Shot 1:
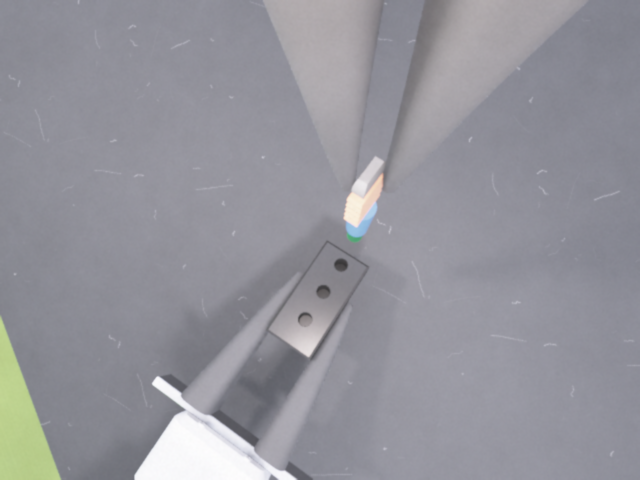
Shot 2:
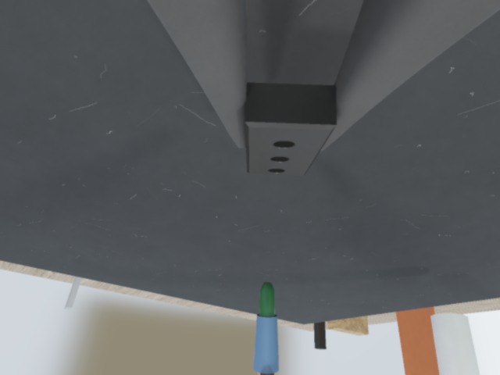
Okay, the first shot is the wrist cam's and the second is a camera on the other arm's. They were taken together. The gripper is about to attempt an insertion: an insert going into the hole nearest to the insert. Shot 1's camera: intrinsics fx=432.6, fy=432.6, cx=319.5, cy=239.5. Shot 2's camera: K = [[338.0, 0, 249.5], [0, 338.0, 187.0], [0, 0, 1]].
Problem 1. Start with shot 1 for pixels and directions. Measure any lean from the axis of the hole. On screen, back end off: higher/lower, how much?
Higher, 2°
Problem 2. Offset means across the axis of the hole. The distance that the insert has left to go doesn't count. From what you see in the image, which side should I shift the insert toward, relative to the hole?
The left
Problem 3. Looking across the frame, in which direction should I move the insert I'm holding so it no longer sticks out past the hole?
To the left.
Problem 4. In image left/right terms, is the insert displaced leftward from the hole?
No
